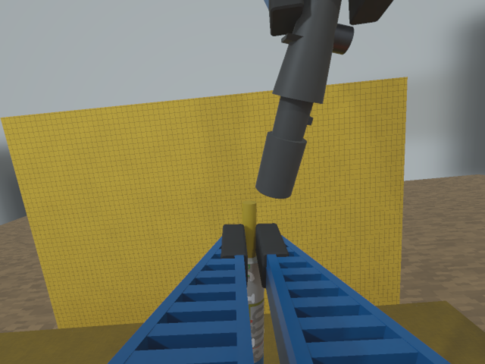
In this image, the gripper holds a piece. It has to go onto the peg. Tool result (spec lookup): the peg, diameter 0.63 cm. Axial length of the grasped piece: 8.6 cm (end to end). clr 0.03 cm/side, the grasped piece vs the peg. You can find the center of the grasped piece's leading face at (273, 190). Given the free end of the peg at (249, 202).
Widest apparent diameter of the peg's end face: 14 px
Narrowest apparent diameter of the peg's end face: 4 px
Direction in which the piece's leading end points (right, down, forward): [-0.18, 0.90, 0.39]
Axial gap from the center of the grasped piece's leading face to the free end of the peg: 6.7 mm
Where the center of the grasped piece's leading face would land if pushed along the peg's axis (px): (272, 206)
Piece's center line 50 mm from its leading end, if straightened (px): (275, 56)
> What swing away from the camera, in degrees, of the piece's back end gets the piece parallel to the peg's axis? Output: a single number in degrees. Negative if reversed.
13.4
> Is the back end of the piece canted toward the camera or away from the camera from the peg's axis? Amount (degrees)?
Toward, 13.4°
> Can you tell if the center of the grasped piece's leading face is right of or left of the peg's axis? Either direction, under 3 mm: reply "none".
Right
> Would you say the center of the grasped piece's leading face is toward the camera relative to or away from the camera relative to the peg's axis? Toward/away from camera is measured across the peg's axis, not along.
Toward
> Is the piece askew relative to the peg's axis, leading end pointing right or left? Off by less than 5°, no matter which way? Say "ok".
Left
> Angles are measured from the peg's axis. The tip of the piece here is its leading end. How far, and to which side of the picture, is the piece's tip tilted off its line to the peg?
11.8° to the left
